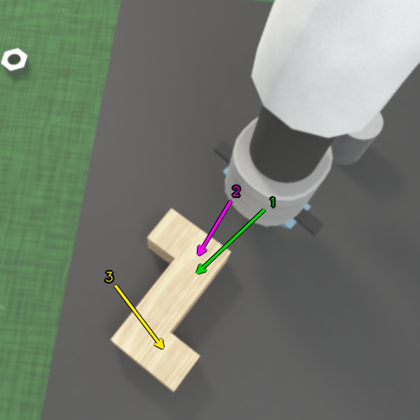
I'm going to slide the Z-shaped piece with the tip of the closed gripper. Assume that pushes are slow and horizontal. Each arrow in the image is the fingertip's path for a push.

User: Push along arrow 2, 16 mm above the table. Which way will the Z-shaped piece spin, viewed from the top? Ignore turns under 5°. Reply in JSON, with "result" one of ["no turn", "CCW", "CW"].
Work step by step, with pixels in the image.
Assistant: The push goes from (230, 201) to (198, 254).
In the image, it goes mostly down.
The center of mass is at (172, 297).
The push's line passes through the center of mass.
Pushing down, through the center of mass, slides it with almost no turn.
Answer: {"result": "no turn"}
